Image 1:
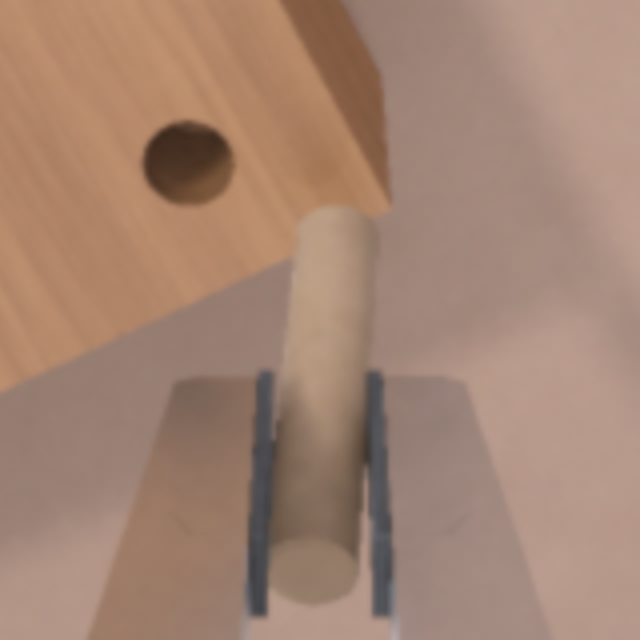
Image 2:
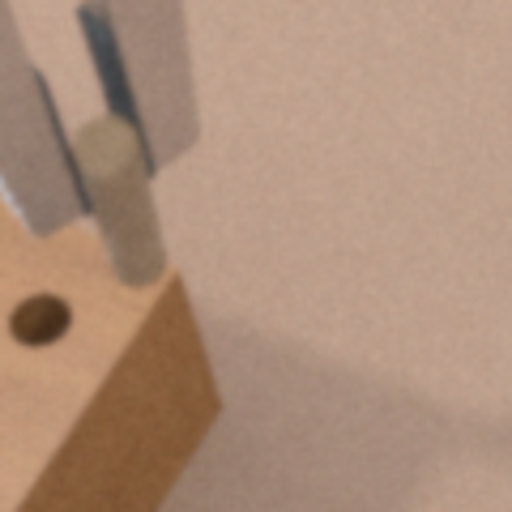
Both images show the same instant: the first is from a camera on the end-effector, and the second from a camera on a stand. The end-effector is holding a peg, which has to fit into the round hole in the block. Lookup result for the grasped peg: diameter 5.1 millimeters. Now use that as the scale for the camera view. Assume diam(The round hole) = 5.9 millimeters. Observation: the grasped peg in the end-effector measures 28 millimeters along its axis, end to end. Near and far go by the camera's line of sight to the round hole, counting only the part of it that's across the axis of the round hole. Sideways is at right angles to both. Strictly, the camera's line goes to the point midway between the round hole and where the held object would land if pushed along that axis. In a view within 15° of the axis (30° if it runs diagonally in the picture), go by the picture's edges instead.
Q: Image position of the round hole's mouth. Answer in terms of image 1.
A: x=188, y=163
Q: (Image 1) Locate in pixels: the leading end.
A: x=338, y=233
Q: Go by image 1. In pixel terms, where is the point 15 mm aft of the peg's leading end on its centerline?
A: x=324, y=403
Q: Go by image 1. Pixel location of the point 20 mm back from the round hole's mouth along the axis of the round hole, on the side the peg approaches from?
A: x=169, y=299
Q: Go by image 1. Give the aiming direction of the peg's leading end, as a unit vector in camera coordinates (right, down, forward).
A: [0.06, -0.60, 0.80]
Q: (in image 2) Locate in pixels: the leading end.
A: x=138, y=261
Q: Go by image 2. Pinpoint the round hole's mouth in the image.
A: x=40, y=320
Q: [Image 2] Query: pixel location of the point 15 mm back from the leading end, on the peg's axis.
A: x=122, y=202
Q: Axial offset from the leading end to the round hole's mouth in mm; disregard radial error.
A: 4 mm
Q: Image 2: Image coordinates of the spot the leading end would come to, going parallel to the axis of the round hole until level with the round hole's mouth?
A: x=147, y=286
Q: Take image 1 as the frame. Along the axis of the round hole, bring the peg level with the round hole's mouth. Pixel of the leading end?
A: x=338, y=208
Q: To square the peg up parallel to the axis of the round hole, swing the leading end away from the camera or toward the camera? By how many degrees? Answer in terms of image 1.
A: away, 17 degrees
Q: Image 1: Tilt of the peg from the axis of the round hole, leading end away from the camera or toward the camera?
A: toward
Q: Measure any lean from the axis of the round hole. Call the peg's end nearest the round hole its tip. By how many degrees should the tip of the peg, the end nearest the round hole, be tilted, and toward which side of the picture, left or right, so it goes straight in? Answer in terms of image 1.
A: 2° to the left
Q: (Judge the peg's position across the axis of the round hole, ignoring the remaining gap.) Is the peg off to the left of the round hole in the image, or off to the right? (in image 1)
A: It's off to the right.
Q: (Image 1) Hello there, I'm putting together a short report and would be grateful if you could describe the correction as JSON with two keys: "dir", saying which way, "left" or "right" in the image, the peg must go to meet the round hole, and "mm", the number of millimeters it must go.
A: {"dir": "left", "mm": 10}
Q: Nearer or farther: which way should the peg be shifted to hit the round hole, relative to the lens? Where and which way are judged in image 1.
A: Nearer
